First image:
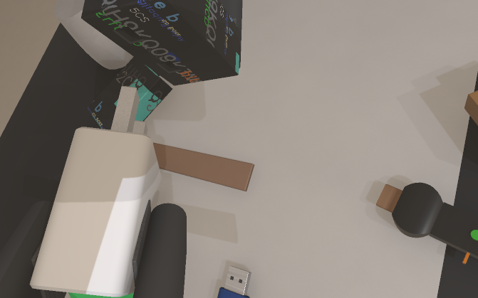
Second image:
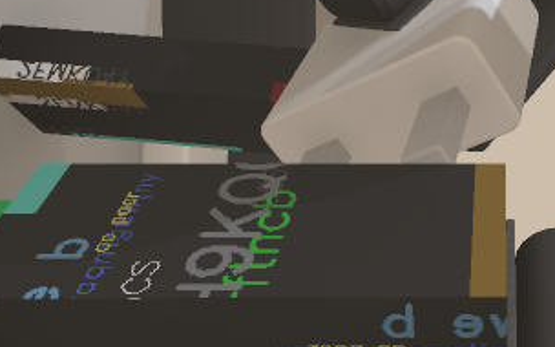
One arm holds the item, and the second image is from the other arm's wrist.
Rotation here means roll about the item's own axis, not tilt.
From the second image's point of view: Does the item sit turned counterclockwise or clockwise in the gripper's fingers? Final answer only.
counterclockwise
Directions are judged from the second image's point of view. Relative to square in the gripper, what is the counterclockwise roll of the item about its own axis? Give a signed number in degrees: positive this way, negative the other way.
2
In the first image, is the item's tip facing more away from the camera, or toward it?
away
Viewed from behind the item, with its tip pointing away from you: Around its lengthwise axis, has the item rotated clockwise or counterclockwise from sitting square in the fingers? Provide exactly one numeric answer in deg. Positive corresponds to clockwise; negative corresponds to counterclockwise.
2
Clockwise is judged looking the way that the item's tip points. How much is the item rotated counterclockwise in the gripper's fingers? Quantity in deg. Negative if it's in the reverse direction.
-2
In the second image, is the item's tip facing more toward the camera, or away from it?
toward
